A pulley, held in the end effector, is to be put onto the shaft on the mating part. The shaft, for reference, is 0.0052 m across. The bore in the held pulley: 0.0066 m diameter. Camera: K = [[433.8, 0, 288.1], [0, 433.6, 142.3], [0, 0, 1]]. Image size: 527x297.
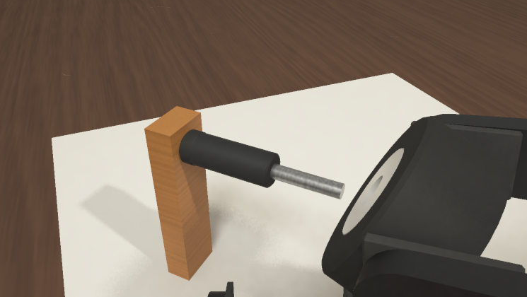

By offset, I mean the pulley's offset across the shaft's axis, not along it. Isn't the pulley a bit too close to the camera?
Yes

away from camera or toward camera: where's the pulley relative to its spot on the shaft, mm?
toward camera, 56.4 mm

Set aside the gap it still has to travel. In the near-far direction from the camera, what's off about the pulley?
It's too near the camera.

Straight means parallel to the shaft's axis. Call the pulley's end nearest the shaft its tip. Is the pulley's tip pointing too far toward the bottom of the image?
No

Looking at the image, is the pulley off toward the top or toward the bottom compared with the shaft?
It's off toward the top of the image.

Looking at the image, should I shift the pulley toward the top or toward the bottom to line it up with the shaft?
Shift it toward the bottom of the image.

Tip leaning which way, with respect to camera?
Toward the camera.
